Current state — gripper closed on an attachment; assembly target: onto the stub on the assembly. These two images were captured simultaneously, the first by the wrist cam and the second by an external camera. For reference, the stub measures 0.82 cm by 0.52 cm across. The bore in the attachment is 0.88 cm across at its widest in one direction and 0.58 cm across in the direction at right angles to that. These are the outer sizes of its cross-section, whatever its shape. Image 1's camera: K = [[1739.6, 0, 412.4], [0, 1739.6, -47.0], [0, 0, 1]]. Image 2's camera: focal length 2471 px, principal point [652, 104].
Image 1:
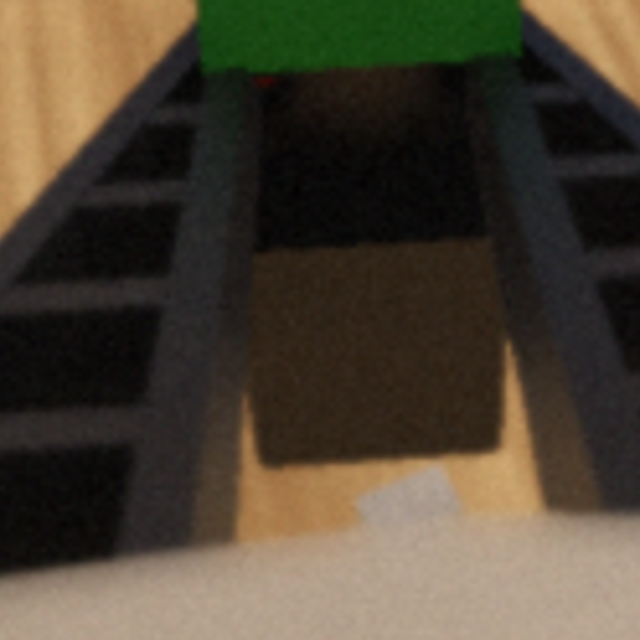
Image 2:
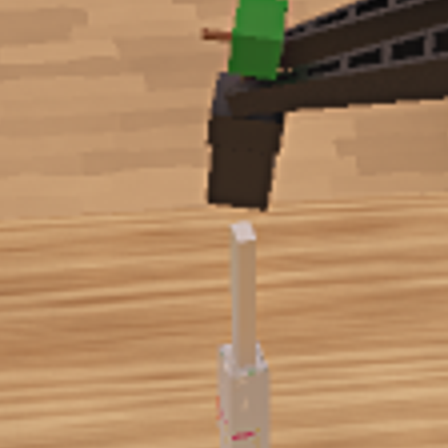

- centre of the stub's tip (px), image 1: [409, 504]
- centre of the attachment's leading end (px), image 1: [375, 372]
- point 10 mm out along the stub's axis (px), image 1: [406, 434]
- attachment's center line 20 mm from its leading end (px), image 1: [368, 220]
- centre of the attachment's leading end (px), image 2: [240, 186]
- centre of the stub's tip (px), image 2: [243, 231]
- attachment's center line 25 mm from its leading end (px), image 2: [249, 111]
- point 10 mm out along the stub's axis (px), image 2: [243, 203]
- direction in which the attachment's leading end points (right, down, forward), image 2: [-0.19, 0.80, 0.57]
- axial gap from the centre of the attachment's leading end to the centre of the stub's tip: 17.6 mm
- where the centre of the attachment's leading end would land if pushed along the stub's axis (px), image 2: [240, 236]
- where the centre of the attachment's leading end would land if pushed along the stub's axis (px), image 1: [383, 500]
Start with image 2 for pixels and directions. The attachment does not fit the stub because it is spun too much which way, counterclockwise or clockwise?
clockwise
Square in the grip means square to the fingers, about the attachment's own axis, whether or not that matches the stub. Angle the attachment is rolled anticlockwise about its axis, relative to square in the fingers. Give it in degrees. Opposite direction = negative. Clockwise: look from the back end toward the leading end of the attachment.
0
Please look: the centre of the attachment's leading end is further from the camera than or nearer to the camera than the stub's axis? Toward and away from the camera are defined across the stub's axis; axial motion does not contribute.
nearer
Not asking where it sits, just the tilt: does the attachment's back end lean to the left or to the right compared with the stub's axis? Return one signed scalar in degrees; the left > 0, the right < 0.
-5
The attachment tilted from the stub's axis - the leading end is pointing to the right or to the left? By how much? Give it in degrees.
5 degrees left
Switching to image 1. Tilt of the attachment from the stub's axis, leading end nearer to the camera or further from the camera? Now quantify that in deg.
5 degrees further
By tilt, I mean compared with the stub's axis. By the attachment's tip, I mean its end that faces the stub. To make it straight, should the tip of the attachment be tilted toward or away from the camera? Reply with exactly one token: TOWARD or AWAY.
TOWARD
